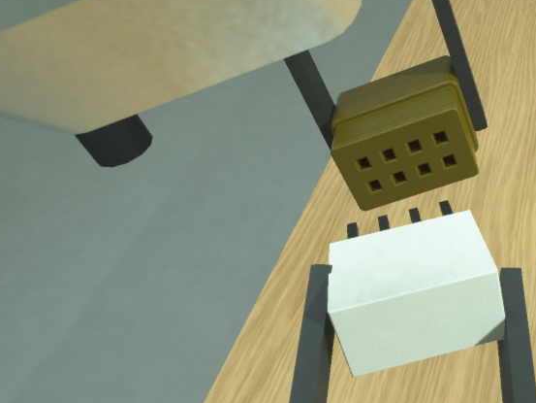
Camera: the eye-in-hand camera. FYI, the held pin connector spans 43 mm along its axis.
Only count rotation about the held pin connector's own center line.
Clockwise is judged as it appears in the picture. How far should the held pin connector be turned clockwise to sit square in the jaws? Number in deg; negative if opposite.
13

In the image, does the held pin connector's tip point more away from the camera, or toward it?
Away
